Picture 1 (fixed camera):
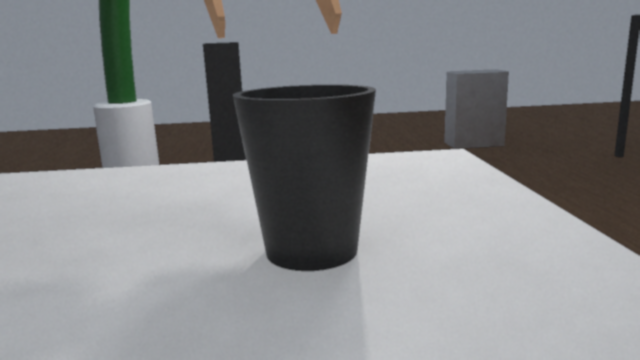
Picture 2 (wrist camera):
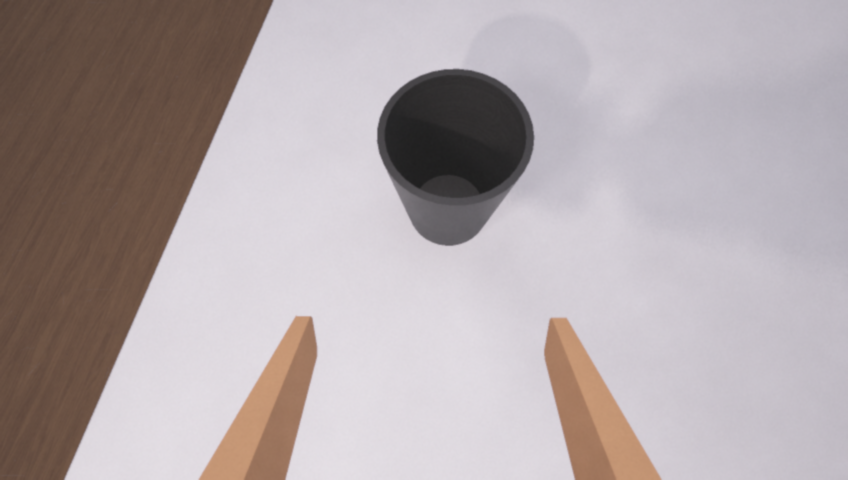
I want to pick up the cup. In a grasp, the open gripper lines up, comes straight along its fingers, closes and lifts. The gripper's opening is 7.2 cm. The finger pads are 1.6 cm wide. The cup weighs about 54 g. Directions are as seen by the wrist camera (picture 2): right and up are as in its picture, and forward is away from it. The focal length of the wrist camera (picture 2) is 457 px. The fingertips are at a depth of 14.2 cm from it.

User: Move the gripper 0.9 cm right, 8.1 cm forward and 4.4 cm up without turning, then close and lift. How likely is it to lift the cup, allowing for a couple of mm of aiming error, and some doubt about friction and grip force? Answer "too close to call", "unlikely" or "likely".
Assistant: too close to call

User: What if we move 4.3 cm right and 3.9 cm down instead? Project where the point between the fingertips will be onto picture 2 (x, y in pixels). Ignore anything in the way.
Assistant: (568, 459)

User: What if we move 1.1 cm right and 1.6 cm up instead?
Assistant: (466, 281)

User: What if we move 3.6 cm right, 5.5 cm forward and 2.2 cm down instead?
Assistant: (510, 359)
